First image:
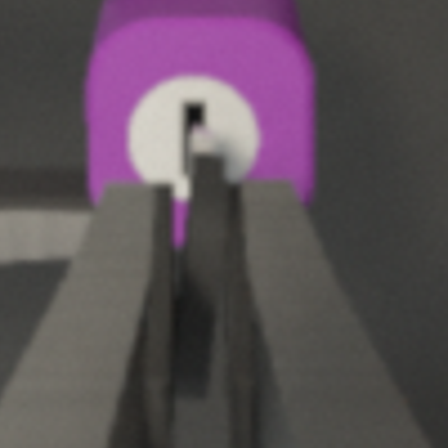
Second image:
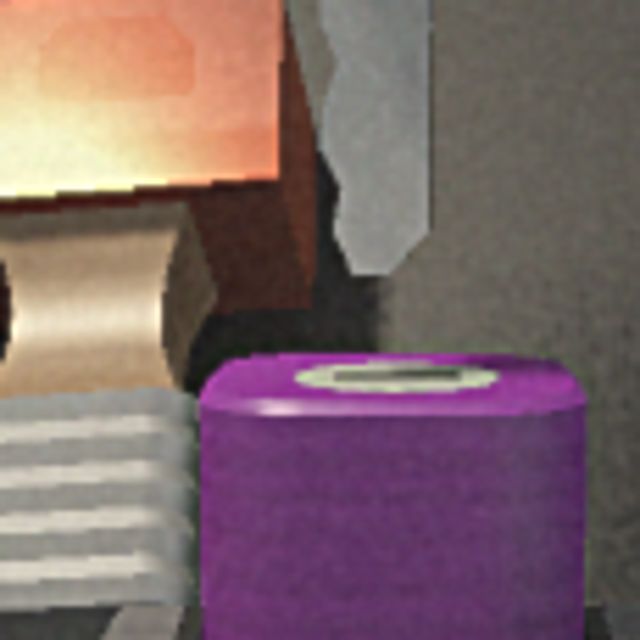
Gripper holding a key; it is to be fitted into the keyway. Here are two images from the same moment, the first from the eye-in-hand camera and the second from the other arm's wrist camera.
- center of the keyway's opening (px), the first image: [193, 139]
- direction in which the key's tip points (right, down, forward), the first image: [0.01, -0.25, 0.97]
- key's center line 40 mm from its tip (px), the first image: [198, 285]
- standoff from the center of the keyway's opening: 7.0 mm

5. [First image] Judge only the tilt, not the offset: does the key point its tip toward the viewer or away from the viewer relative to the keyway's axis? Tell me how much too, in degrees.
0 degrees

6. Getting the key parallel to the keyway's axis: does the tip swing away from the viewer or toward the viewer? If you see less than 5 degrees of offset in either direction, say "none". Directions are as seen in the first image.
none
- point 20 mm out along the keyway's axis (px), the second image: [396, 80]

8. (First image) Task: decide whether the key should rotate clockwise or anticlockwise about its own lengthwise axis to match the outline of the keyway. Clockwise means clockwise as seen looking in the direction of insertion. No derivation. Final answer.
anticlockwise

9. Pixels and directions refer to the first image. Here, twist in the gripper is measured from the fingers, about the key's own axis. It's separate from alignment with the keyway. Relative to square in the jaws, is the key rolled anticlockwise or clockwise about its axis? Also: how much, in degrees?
clockwise, 6 degrees

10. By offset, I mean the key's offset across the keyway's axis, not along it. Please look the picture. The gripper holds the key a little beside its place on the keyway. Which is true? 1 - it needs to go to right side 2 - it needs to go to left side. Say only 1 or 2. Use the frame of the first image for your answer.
2

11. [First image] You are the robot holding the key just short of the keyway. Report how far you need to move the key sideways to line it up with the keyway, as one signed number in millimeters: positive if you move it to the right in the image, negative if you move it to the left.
-0.7 mm
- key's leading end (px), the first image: [200, 142]
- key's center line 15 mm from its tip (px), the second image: [372, 49]
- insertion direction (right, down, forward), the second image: [0.00, 0.99, 0.15]

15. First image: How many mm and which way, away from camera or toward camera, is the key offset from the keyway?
1.7 mm toward the camera.

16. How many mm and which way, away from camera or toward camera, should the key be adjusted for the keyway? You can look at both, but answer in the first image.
1.7 mm away from the camera.
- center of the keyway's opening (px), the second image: [397, 377]
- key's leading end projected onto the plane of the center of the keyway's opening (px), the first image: [199, 123]
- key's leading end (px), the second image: [372, 273]
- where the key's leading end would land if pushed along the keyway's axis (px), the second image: [372, 375]
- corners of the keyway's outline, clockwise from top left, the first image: [180, 101], [205, 100], [205, 176], [181, 176]
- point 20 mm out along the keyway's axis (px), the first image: [193, 198]
